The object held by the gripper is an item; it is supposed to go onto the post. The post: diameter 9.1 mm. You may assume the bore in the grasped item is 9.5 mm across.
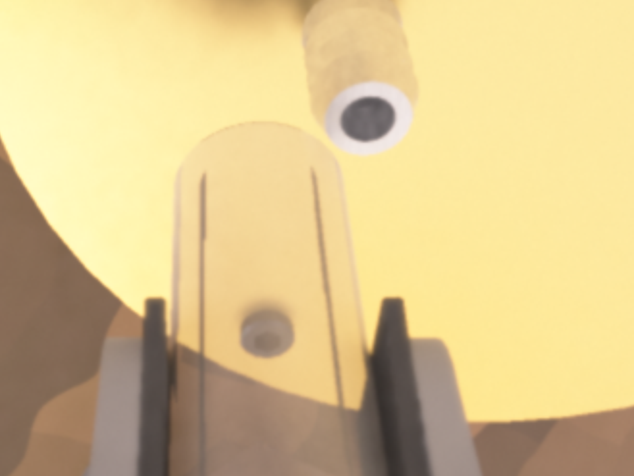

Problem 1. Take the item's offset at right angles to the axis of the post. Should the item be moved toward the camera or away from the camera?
toward the camera
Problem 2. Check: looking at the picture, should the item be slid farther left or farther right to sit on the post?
Farther right
